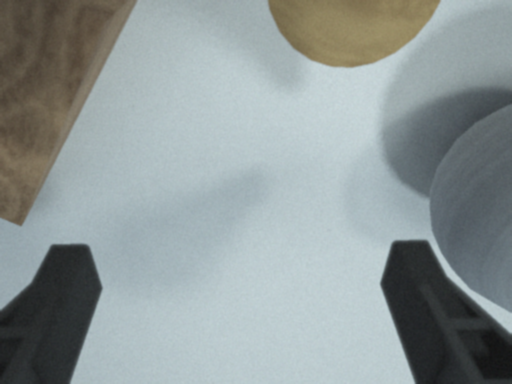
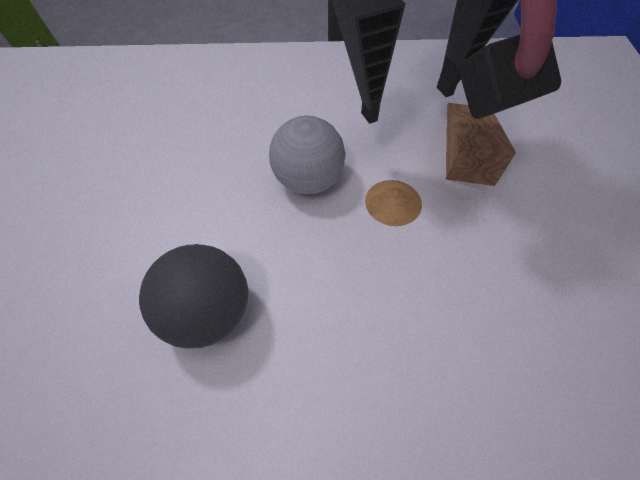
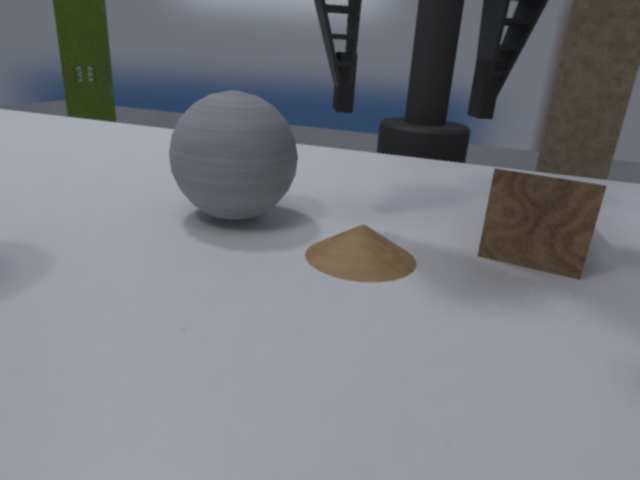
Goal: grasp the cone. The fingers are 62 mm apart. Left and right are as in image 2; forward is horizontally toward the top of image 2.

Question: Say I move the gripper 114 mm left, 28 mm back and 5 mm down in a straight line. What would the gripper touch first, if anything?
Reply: The ball
